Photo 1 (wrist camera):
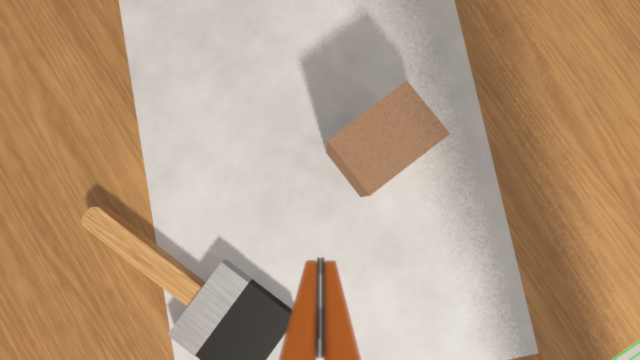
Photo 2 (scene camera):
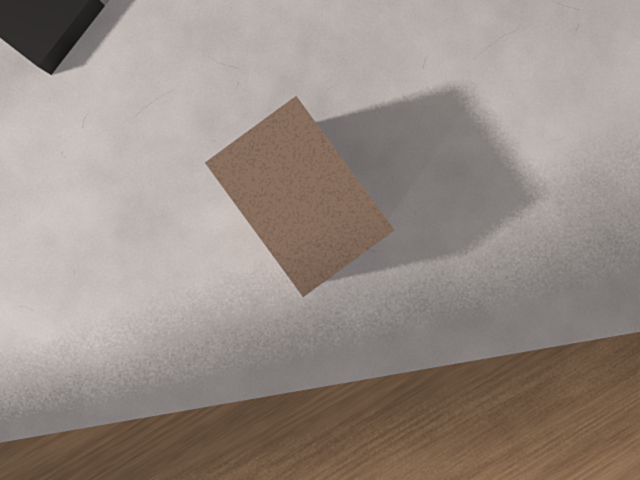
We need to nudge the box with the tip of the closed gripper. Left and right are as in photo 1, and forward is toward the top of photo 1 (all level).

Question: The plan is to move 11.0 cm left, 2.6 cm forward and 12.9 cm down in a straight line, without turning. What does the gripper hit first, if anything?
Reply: Nothing
